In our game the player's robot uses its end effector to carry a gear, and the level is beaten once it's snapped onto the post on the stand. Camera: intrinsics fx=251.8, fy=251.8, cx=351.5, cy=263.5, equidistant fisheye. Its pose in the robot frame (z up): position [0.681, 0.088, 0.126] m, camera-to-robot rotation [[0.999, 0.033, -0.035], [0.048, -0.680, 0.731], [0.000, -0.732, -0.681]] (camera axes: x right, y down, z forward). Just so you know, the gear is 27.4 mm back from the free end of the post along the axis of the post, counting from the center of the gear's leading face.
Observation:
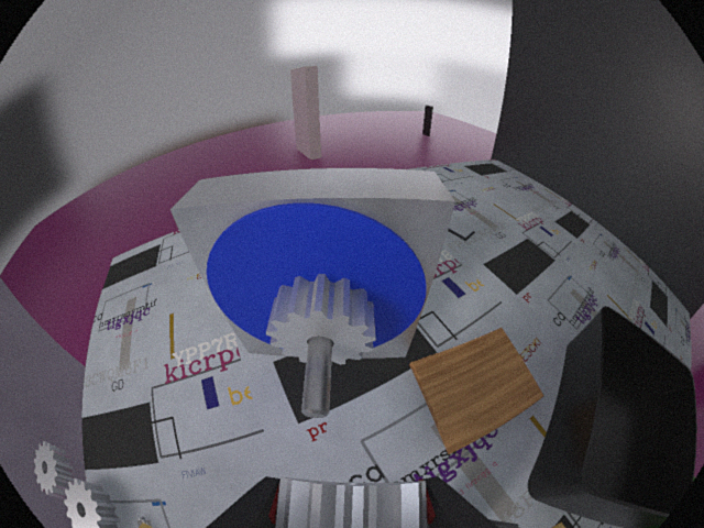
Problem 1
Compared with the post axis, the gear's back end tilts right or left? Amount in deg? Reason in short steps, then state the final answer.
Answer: Leading end at (352, 483)
10 mm back along its center line: (351, 508)
If it were straight, that would be at (352, 508)
The difference has a component of 1.0 px left
At about 2.91 px/mm, that's 1.0 / 2.91 = 0.3 mm
Its back end leans asin(0.3 / 10) = 2° that way, so its leading end points right
Answer: Left, 2 degrees
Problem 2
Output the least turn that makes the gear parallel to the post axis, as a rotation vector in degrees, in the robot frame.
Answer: [1, 0, 2]
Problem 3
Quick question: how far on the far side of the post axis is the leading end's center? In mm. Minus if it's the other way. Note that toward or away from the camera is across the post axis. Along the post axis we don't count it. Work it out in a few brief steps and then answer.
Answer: Leading end at (352, 483), post at (315, 415)
Gap along the axis ≈ 27.4 mm
Pushed straight on, it lands at (352, 416)
Its miss has a component of 1.3 px toward the camera
Scale that way ≈ 0.52 px/mm
Offset = 1.3 / 0.52 = 2.5 mm
Answer: -2.5
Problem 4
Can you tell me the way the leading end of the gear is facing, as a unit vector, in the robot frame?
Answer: [-0.02, 1.00, -0.02]
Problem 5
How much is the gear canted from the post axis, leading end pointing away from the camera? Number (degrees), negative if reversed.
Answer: 1
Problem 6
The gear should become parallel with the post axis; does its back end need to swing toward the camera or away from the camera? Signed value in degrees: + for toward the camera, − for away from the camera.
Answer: -1
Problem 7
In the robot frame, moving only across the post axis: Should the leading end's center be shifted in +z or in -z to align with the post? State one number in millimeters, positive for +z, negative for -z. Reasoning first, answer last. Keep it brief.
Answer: Move right ≈ -14.5 mm, along [1.00, 0.05, -0.07]
Move away from the camera ≈ 2.5 mm, along [-0.07, 0.00, -1.00]
z: -14.5 × -0.07 + 2.5 × -1.0 = -1.5 mm
Answer: -1.5
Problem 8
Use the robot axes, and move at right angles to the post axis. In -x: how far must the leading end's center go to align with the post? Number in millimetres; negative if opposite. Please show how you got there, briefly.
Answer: Move right ≈ -14.5 mm, along [1.00, 0.05, -0.07]
Move away from the camera ≈ 2.5 mm, along [-0.07, 0.00, -1.00]
x: -14.5 × 1.0 + 2.5 × -0.07 = -14.7 mm
Answer: 14.7
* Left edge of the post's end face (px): (304, 415)
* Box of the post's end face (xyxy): [304, 413, 325, 417]
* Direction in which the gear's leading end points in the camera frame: [0.03, -0.66, 0.75]
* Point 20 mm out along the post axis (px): (312, 463)
